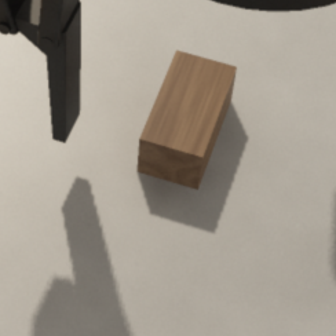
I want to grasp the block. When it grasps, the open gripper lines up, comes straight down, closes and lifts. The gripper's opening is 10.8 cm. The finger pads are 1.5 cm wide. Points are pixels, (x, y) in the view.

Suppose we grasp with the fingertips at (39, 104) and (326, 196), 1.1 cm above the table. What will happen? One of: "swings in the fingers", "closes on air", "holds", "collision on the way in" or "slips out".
holds
